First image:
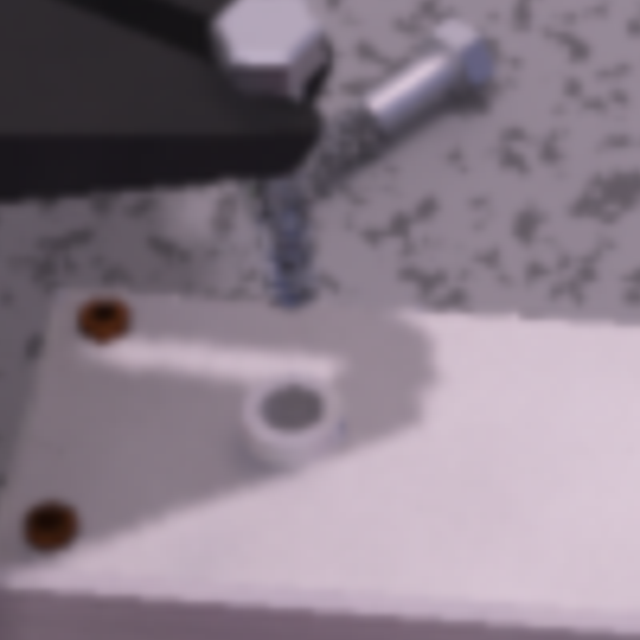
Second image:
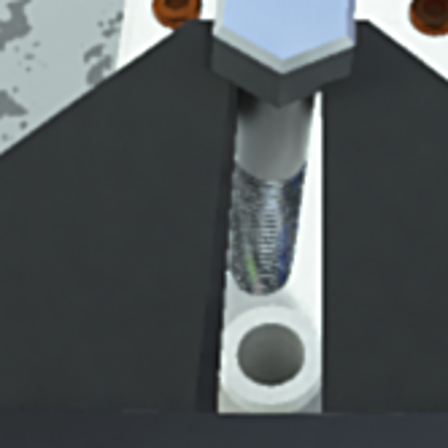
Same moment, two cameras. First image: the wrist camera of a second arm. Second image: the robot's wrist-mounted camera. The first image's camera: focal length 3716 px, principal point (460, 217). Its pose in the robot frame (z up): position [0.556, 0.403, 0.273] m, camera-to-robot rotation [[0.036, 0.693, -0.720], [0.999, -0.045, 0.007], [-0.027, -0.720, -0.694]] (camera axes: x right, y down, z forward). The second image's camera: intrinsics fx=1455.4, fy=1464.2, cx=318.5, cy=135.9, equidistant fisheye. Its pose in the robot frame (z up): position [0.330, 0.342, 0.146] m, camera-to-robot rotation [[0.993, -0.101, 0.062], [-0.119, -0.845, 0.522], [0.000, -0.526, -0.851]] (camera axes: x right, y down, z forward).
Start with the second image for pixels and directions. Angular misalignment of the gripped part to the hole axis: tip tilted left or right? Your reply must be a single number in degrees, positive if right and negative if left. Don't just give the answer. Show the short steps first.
Tip at (259, 267)
30 mm back along its center line: (283, 28)
If it were straight, that would be at (241, 29)
The difference has a component of 42.7 px right
At about 17.58 px/mm, that's 42.7 / 17.58 = 2.4 mm
Its tail end leans asin(2.4 / 30) = 5° that way, so its tip points left
=> -5

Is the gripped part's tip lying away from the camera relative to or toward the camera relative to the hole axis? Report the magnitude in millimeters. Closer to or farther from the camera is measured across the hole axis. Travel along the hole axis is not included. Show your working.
The second image: tip at (259, 267), hole at (271, 354)
The first image: tip at (292, 289), hole at (292, 408)
Let g be the gap along the axis, d the offset away from the second image's camera, and s the offset to the right in the second image
s ≈ -0.4 mm
In the second image it looks 6.5 mm out along the axis: 0.39 g + 0.92 d = 6.5
In the first image it looks 10.1 mm out along the axis: 0.69 g - 0.07 d - 0.72 s = 10.1
Solving: g = 14.3 mm, d = 1.0 mm
=> Away, 1.0 mm

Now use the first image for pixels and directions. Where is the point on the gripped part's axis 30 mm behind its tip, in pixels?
(268, 45)

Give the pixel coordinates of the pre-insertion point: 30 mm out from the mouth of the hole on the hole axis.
(270, 159)

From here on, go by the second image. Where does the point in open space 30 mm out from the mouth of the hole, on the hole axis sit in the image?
(257, 170)

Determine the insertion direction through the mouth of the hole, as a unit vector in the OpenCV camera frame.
[0.00, 0.53, 0.85]

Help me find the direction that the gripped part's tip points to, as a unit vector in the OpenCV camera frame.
[-0.08, 0.53, 0.85]

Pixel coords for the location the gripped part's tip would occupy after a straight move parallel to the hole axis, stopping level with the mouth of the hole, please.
(265, 345)

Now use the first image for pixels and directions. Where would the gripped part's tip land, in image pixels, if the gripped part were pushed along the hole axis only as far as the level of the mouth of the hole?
(302, 405)

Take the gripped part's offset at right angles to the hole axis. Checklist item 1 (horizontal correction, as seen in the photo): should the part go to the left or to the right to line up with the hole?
Left

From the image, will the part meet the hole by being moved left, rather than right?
Yes
